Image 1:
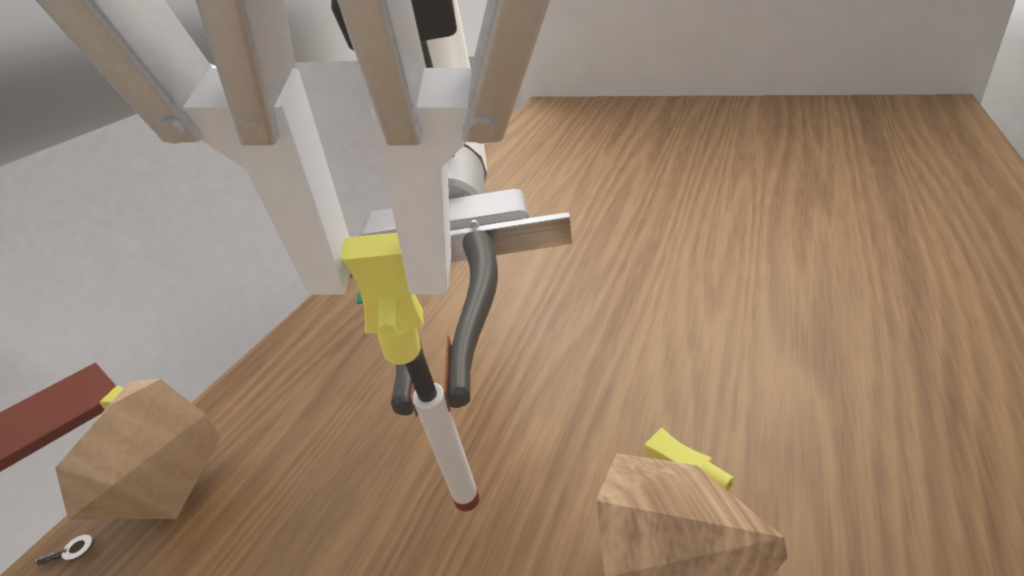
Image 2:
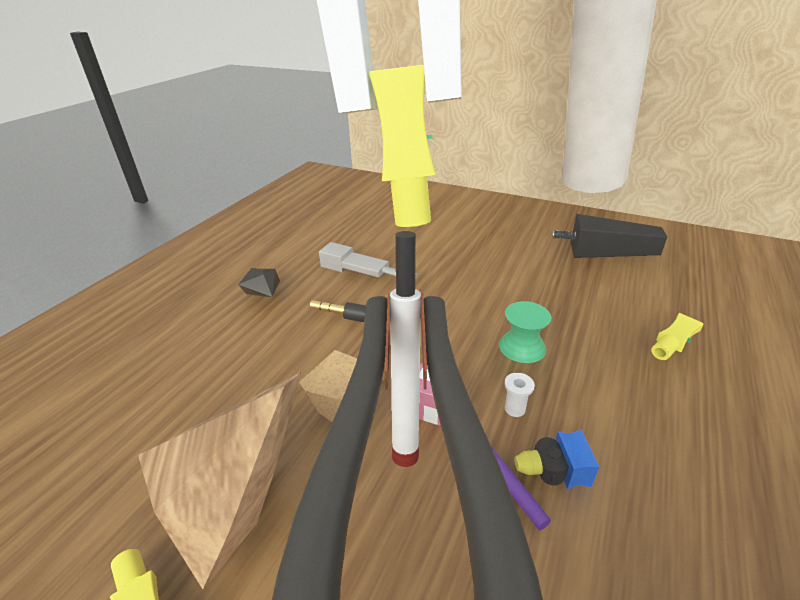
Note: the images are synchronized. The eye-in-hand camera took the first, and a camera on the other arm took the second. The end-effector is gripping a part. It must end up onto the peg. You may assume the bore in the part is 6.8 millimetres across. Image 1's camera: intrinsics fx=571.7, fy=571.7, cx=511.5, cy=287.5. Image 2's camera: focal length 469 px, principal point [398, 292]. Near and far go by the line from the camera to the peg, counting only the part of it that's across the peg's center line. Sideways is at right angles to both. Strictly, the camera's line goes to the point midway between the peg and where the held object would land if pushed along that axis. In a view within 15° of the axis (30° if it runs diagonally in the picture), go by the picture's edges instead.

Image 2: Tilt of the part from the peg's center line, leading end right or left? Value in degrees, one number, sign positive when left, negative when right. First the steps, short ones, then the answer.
Leading end at [413, 223]
30 mm back along its center line: [402, 123]
If it were straight, that would be at [414, 123]
The difference has a component of 11.5 px left
At about 3.42 px/mm, that's 11.5 / 3.42 = 3.4 mm
Its tail end leans asin(3.4 / 30) = 7° that way, so its leading end points right
Answer: -7
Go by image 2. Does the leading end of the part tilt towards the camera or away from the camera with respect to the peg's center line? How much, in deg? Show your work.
If it were straight, the part would be seen about 72° from end-on
It's seen about 78° from end-on
Its tail end leans 78 - 72 = 6° away from the camera, so its leading end points towards the camera
Answer: 6 degrees towards
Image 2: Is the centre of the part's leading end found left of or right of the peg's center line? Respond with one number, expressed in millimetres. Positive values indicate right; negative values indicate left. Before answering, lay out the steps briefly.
Leading end at [413, 223], peg at [405, 234]
Gap along the axis ≈ 3.6 mm
Pushed straight on, it lands at [413, 233]
Its miss has a component of 7.7 px right
Scale that way ≈ 3.13 px/mm
Offset = 7.7 / 3.13 = 2.5 mm
Answer: 2.5
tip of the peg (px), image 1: [412, 354]
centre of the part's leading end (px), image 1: [401, 349]
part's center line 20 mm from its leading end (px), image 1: [391, 308]
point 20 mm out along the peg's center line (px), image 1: [395, 309]
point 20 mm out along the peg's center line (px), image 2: [405, 171]
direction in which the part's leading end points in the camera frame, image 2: [0.11, 0.93, 0.34]
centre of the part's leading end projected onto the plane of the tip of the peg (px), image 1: [404, 356]
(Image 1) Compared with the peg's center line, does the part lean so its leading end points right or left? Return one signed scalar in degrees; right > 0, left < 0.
-4
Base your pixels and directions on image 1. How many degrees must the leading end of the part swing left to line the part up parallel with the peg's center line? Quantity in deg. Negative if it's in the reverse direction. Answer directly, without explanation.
-4
